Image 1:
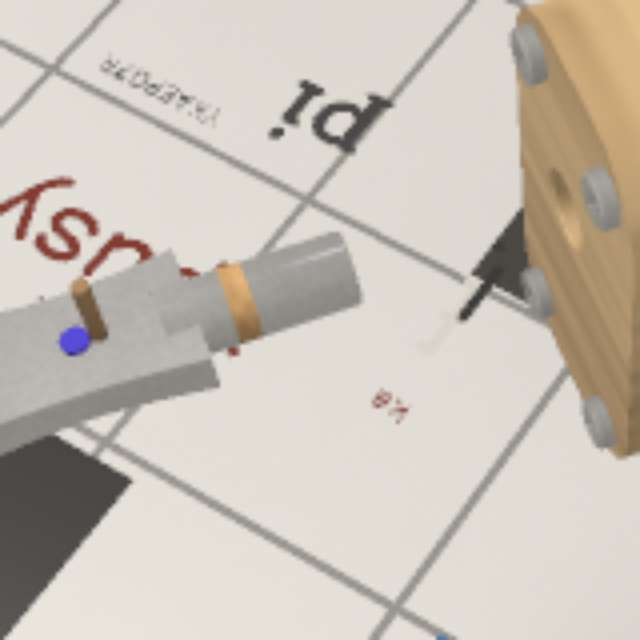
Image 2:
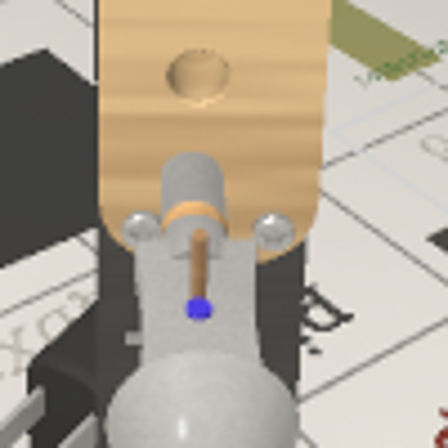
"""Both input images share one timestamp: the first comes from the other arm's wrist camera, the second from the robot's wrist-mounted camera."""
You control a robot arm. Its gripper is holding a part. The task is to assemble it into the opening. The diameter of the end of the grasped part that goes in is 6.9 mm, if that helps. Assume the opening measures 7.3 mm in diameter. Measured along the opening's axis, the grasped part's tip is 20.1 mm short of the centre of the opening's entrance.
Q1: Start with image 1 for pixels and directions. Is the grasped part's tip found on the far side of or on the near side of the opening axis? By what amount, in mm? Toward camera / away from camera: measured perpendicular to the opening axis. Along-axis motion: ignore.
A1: Far side, 0.8 mm
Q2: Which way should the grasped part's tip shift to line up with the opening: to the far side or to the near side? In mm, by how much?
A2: Near side, 0.8 mm
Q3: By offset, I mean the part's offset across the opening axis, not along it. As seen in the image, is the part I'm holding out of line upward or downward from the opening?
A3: upward
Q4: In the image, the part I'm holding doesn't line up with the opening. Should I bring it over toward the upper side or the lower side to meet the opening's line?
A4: lower
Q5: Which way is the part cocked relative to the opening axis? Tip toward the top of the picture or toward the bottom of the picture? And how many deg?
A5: 0°
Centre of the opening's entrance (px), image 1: (566, 209)
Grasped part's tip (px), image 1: (350, 267)
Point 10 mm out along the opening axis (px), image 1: (462, 243)
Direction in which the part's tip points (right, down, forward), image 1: [0.93, -0.33, 0.16]
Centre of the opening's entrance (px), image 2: (198, 77)
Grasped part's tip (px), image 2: (191, 176)
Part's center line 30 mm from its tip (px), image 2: (200, 366)
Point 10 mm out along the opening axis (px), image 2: (201, 124)
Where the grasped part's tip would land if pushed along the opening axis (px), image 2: (187, 77)
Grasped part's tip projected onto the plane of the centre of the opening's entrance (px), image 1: (560, 198)
